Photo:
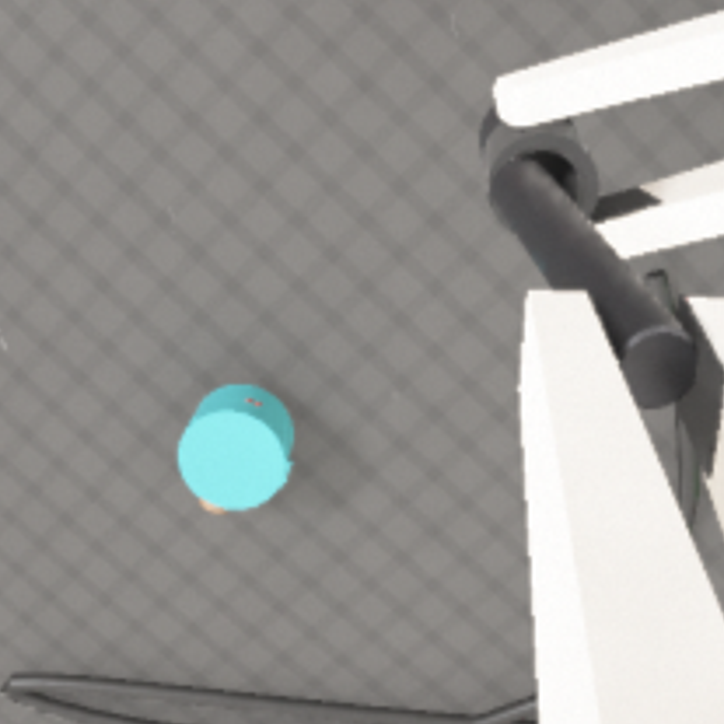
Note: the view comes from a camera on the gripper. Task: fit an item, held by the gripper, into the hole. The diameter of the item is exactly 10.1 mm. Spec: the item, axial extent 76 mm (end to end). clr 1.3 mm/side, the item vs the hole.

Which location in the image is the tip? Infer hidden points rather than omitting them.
(520, 187)
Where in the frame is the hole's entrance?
(543, 187)
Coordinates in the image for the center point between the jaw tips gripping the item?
(629, 339)
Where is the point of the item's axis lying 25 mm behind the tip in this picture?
(555, 232)
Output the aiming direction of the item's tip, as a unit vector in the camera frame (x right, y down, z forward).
[-0.13, -0.35, 0.93]
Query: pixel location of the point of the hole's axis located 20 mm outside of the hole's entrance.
(554, 221)
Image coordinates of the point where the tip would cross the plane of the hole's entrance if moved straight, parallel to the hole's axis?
(519, 182)
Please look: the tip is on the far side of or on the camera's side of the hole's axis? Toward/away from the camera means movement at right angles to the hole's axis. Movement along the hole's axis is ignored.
Camera's side
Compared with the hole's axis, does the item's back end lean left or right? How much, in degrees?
7° right
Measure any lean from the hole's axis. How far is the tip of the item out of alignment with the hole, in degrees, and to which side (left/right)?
7 degrees, left
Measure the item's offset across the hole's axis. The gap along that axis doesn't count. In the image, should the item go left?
No
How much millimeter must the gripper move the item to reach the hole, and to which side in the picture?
4 mm to the right
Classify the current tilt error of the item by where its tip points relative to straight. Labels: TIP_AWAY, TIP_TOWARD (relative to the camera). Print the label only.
TIP_TOWARD
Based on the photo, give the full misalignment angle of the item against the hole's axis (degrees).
8
